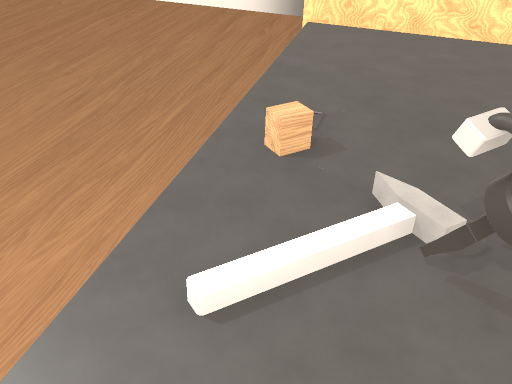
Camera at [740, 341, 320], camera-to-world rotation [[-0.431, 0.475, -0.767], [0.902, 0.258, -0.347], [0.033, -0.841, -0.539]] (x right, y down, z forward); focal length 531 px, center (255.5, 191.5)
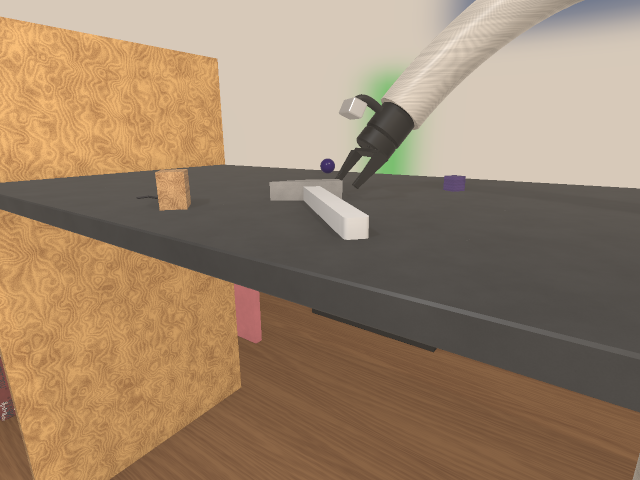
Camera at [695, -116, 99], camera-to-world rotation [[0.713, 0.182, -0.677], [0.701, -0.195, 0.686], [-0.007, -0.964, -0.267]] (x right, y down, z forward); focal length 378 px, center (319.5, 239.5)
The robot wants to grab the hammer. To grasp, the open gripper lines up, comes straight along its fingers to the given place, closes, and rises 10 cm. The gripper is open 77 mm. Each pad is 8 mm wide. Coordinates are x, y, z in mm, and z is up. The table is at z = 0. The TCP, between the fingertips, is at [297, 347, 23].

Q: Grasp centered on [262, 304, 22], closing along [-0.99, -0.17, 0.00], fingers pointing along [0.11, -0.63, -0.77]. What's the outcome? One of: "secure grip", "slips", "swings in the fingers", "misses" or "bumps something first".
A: slips
